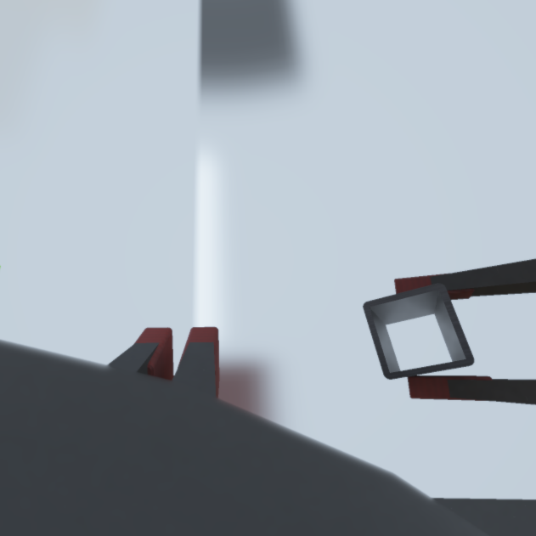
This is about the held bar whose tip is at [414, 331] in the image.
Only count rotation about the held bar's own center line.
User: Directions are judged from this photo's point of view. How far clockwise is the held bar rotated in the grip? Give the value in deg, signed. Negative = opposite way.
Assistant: -10
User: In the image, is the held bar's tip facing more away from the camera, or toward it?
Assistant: Toward
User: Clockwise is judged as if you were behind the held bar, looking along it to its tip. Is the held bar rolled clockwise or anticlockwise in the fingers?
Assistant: Clockwise
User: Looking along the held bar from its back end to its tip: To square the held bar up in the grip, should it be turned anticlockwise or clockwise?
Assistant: Anticlockwise
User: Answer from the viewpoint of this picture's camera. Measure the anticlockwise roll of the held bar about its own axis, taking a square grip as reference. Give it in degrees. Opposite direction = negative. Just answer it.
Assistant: 10
